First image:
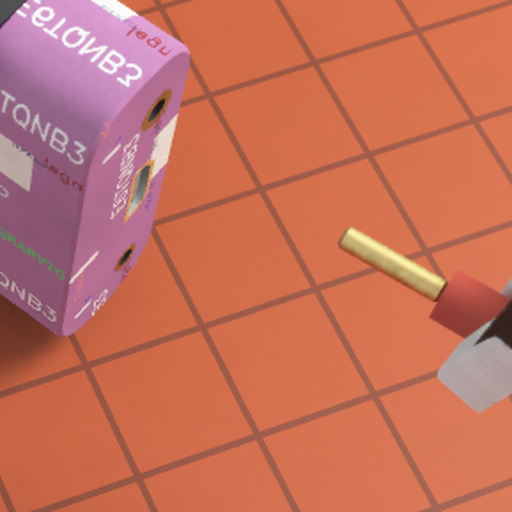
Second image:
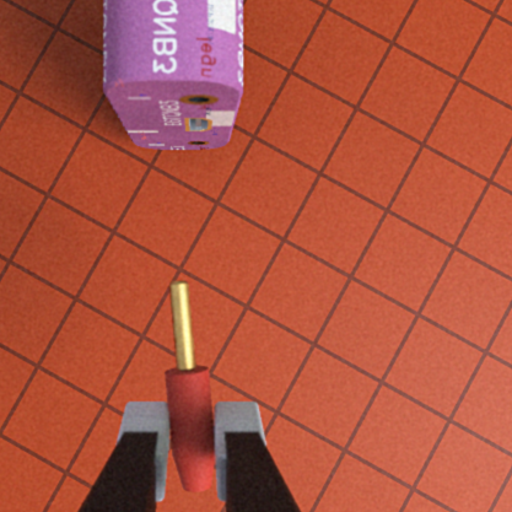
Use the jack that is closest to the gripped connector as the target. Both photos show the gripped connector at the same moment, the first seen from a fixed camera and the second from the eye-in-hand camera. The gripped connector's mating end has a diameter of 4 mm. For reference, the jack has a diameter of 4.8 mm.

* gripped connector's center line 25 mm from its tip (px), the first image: (484, 316)
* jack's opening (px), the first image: (156, 110)
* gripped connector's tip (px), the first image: (342, 235)
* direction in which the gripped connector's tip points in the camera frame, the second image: [-0.09, -1.00, 0.04]
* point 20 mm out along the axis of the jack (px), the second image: (198, 191)
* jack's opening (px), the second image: (198, 99)
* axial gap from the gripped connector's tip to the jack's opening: 38.8 mm

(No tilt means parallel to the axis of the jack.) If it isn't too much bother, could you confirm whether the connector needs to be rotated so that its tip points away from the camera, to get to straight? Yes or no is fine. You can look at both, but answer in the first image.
Yes
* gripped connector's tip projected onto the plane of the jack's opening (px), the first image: (146, 103)
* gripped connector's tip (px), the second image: (178, 281)

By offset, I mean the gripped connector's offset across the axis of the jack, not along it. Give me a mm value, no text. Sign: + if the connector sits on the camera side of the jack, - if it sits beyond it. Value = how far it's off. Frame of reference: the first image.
7.7

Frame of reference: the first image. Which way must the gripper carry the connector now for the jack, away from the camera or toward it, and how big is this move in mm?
Away from the camera, 7.7 mm.
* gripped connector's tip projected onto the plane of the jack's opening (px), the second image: (178, 91)
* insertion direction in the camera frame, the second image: [0.00, -1.00, 0.04]
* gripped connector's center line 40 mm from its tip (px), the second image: (196, 480)
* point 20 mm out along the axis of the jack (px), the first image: (253, 175)

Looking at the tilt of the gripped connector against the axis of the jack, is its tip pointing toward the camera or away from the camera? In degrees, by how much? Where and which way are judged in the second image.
toward, 0.4 degrees

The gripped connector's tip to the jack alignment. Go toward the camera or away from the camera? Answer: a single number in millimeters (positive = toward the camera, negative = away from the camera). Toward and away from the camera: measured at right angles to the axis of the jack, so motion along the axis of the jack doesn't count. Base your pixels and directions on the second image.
-6.5

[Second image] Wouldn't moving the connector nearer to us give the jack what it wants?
No
